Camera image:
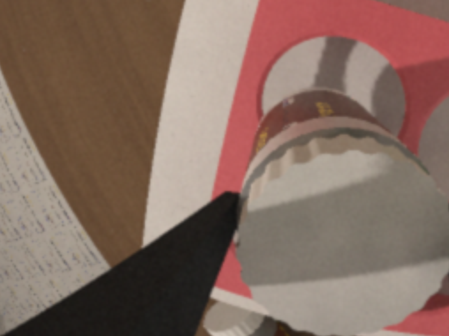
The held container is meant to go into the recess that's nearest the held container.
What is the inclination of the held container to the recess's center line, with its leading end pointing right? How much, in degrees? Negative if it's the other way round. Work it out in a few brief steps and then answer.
Leading end at (316, 146)
50 mm back along its center line: (331, 196)
If it were straight, that would be at (300, 216)
The difference has a component of 26.5 px right
At about 3.85 px/mm, that's 26.5 / 3.85 = 6.9 mm
Its back end leans asin(6.9 / 50) = 8° that way, so its leading end points left
=> -8
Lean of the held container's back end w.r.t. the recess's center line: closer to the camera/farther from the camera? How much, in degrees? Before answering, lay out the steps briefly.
Leading end at (316, 146)
50 mm back along its center line: (331, 196)
If it were straight, that would be at (300, 216)
The difference has a component of 24.4 px closer to the camera
At about 3.18 px/mm, that's 24.4 / 3.18 = 7.7 mm
Its back end leans asin(7.7 / 50) = 9° that way, so its leading end points farther from the camera
=> closer, 9 deg
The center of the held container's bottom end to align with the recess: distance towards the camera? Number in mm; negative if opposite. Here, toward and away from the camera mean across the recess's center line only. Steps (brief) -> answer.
Leading end at (316, 146), recess at (332, 108)
Gap along the axis ≈ 5.4 mm
Pushed straight in, it lands at (317, 141)
Its miss has a component of 35.4 px farther from the camera
Scale that way ≈ 2.46 px/mm
Offset = 35.4 / 2.46 = 14.4 mm
=> 14.4
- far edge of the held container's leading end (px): (306, 197)
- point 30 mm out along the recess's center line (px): (327, 137)
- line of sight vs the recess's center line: 18 deg
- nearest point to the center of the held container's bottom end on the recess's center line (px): (332, 113)
